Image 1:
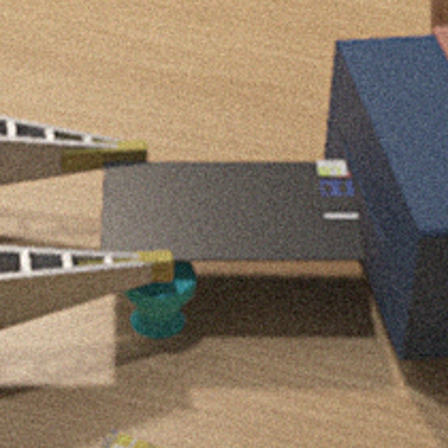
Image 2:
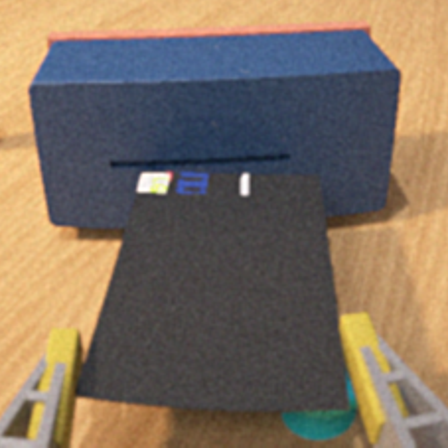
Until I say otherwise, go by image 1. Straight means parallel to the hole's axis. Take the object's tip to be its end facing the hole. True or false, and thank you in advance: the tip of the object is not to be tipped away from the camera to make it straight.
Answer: False
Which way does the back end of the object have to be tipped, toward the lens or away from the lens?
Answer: Toward the lens
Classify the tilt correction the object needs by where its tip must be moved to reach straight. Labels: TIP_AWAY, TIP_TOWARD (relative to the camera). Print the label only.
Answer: TIP_AWAY
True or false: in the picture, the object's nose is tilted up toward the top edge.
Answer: False
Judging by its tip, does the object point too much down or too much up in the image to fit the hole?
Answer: down
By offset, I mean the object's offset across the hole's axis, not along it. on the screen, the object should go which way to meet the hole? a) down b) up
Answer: b
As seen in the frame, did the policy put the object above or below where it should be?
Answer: Below
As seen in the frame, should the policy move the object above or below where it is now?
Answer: Above
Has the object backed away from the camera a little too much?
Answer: No
